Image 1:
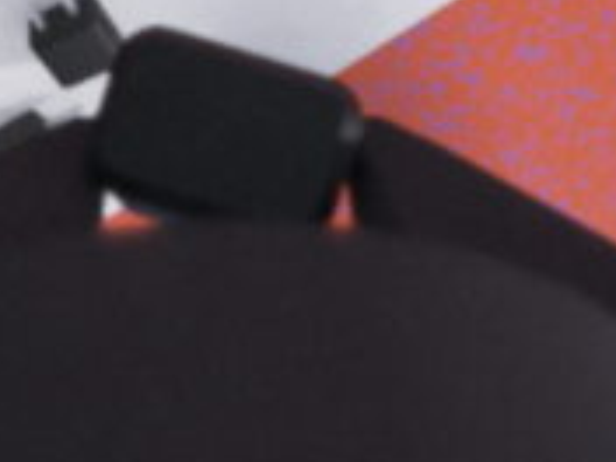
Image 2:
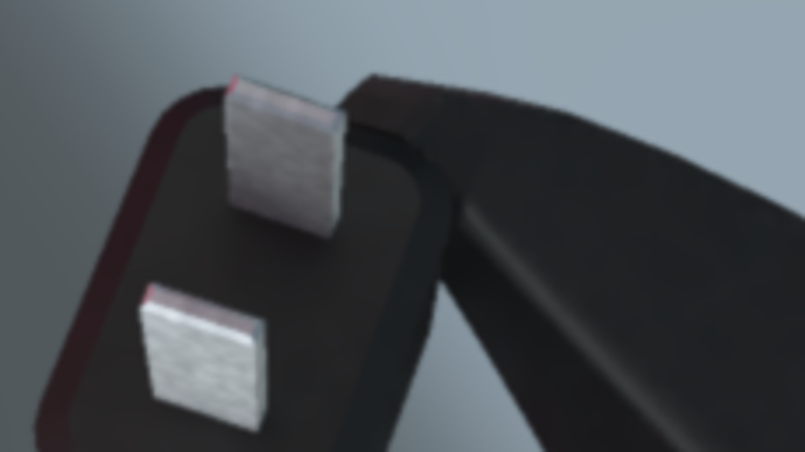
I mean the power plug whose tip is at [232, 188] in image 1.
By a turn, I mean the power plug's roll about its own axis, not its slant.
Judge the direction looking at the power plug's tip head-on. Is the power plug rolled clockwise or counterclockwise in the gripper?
counterclockwise
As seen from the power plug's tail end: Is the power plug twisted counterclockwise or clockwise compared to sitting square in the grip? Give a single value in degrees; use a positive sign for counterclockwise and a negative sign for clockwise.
-18.1
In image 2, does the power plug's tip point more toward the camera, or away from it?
toward
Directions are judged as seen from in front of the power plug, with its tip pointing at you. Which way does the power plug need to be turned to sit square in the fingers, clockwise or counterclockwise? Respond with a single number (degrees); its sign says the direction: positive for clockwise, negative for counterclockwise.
+18.1
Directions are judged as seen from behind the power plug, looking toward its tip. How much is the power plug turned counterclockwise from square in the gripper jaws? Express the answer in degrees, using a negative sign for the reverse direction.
-18.1
